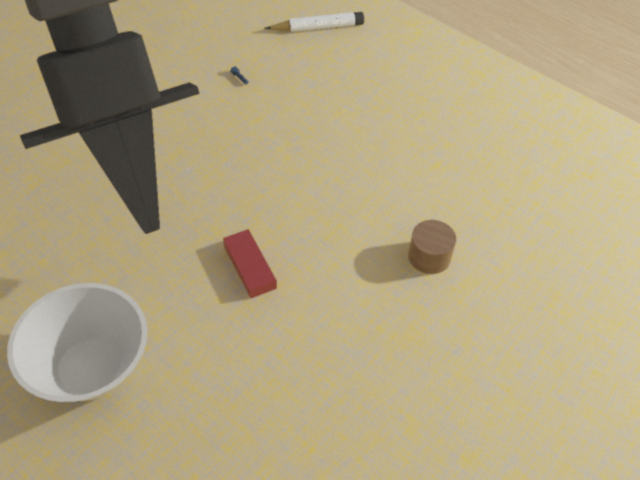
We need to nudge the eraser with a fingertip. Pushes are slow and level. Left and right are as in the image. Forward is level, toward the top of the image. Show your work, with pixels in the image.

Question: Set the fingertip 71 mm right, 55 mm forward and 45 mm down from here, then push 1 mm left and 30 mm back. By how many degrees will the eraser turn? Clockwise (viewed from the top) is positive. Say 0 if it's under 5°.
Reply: Center of mass: (249, 263)
Path: (255, 213) to (251, 242)
The line of the push goes through the center of mass.
The fingertip meets that side 46° from head-on, so it slides along it, and the force ends up right of the center of mass.
That turns it counterclockwise.
Answer: -14
